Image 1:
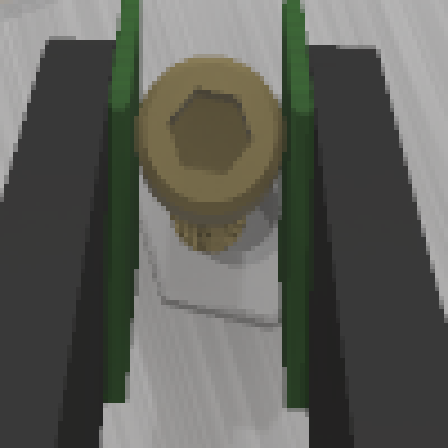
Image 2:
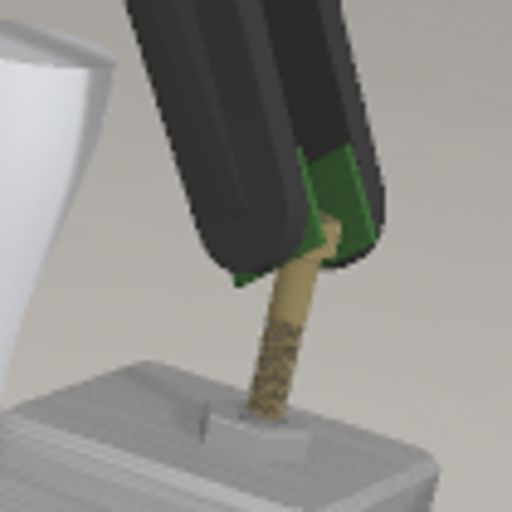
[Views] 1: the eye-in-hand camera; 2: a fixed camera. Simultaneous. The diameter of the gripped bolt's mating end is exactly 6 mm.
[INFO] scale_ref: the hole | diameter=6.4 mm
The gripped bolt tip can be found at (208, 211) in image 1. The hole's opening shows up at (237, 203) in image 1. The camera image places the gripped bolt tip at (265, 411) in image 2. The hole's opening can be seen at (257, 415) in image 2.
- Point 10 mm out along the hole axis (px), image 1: (239, 178)
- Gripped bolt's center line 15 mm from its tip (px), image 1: (209, 174)
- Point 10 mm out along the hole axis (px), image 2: (272, 349)
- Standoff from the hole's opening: 0.1 mm
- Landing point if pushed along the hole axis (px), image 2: (264, 412)
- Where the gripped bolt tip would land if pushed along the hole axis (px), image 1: (208, 212)
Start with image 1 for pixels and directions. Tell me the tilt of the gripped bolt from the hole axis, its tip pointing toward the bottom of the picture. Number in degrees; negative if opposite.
0
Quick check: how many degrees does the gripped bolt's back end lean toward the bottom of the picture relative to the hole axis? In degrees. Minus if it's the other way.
0
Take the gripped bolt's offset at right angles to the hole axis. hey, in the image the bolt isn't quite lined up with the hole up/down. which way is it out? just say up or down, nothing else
down
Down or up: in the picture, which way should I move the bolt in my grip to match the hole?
up
